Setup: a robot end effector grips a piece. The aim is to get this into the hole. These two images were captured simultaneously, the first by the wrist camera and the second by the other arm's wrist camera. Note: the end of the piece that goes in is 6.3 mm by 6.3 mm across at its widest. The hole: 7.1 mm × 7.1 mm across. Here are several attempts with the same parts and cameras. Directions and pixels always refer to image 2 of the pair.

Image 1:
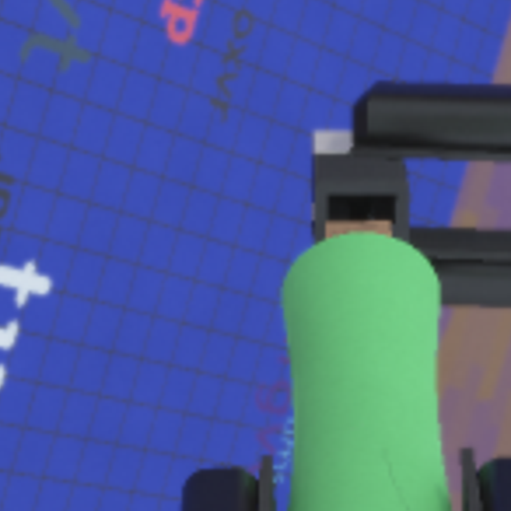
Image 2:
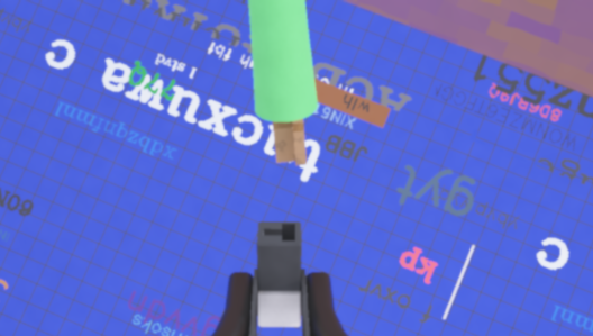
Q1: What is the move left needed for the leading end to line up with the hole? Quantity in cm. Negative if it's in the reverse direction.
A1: 0.2

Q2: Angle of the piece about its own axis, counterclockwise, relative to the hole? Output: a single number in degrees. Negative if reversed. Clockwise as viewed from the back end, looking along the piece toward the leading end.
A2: 3
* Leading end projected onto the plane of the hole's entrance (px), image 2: (290,230)
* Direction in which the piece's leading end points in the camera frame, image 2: [0.09, 0.82, 0.56]
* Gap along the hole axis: 1.8 cm

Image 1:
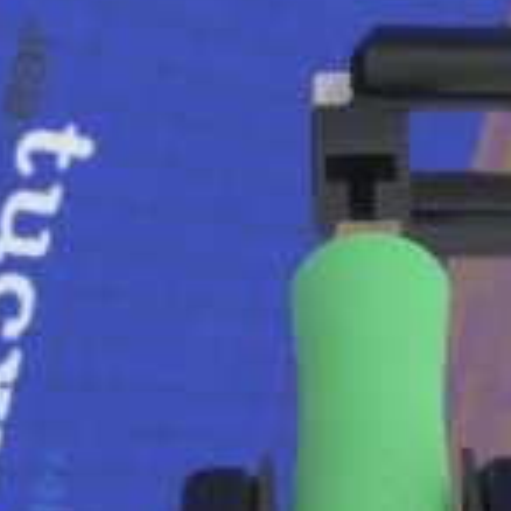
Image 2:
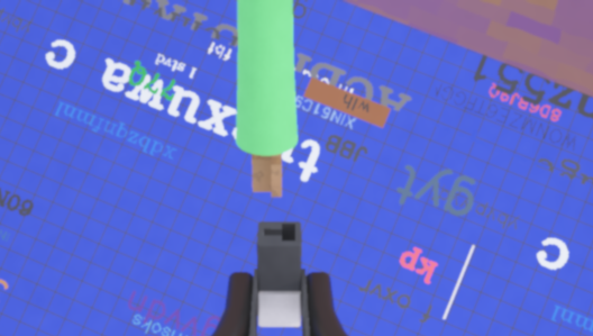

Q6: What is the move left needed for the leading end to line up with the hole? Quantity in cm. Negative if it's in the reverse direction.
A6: -0.3

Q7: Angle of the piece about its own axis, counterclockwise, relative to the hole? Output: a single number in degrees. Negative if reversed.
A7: 1
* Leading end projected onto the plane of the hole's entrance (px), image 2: (267,233)
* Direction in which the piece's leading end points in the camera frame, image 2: [0.00, 0.82, 0.57]
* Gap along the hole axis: 1.1 cm

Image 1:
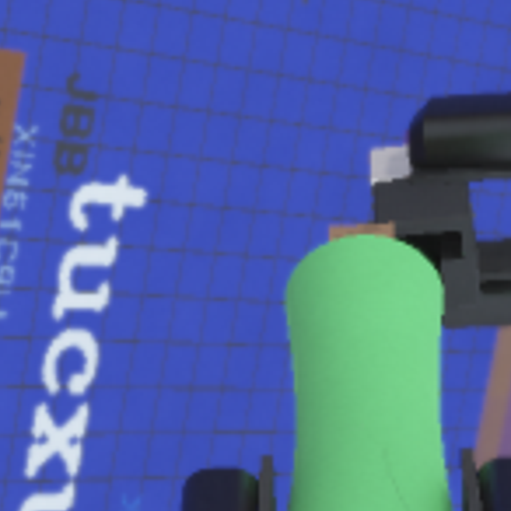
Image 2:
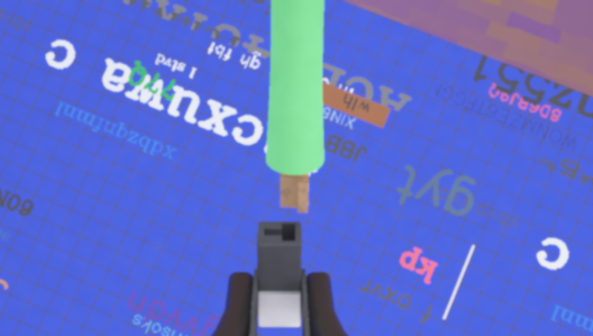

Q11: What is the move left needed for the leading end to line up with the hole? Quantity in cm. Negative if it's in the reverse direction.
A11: 0.3

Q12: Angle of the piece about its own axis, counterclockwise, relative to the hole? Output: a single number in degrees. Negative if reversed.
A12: -2
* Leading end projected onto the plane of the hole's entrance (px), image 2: (294,217)
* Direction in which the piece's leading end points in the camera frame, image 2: [0.00, 0.82, 0.57]
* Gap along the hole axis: 0.3 cm
